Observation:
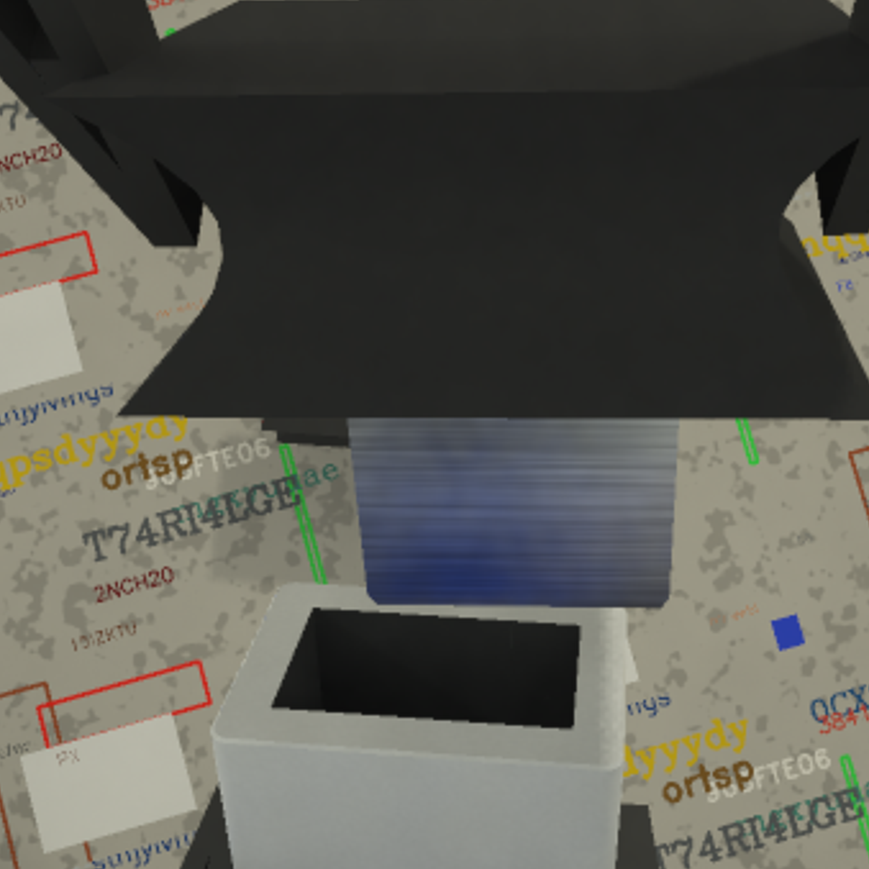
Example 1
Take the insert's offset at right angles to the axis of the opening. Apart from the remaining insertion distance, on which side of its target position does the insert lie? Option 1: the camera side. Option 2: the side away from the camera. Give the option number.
1
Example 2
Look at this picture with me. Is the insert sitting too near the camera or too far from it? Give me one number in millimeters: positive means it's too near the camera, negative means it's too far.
+7.2 mm
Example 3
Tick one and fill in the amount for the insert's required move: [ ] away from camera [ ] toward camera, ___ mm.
Away from camera, 7.2 mm
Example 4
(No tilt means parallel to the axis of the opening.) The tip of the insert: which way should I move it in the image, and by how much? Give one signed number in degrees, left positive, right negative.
2.2°
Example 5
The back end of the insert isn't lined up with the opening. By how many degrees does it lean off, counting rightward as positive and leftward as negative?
-2.2°
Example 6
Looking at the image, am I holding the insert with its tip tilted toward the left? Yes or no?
No
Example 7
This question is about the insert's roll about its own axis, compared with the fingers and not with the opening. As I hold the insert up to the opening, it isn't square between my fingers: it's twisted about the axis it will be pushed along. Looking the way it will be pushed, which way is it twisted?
Clockwise
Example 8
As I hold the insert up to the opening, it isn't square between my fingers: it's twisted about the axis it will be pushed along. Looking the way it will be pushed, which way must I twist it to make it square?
Counterclockwise
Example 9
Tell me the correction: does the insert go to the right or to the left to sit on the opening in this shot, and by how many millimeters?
To the left, 10.0 millimeters
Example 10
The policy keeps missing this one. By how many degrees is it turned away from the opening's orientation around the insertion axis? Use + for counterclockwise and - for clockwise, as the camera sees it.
1.9°
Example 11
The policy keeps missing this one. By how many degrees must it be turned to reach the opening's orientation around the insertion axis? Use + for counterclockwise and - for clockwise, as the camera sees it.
-1.9°
